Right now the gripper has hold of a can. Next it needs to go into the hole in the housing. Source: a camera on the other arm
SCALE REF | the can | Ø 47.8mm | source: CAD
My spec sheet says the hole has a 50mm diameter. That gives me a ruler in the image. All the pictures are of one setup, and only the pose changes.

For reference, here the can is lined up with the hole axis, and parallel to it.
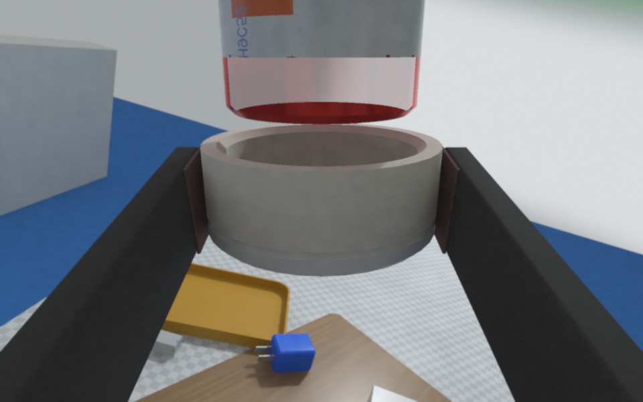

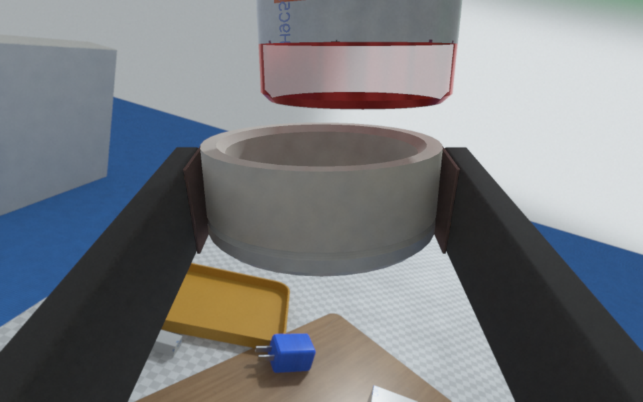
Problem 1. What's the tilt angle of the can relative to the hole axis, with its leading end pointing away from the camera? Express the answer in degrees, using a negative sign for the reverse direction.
0
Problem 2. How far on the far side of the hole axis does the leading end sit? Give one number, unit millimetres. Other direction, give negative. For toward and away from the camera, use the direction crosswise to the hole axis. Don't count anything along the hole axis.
1.4
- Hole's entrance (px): [321, 140]

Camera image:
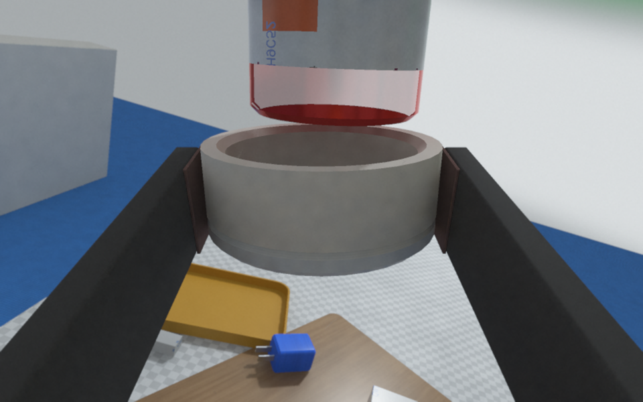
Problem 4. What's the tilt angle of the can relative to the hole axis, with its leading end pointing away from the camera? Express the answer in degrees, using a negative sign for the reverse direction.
0
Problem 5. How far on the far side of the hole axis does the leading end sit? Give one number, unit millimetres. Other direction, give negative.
13.7
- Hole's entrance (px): [321, 140]

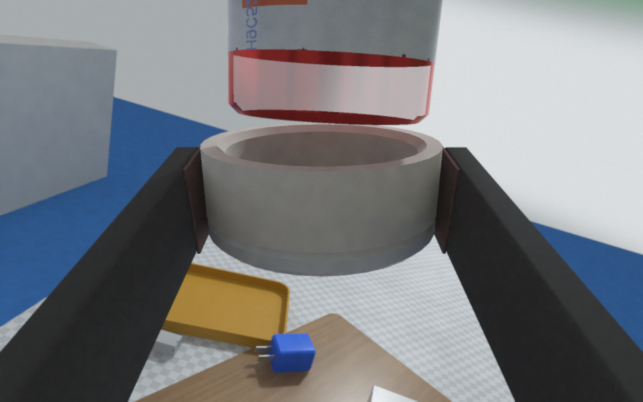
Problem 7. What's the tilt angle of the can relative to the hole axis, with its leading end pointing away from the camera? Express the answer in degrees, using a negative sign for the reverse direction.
-4
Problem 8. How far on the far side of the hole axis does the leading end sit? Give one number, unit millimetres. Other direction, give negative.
-5.5
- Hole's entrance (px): [321, 140]
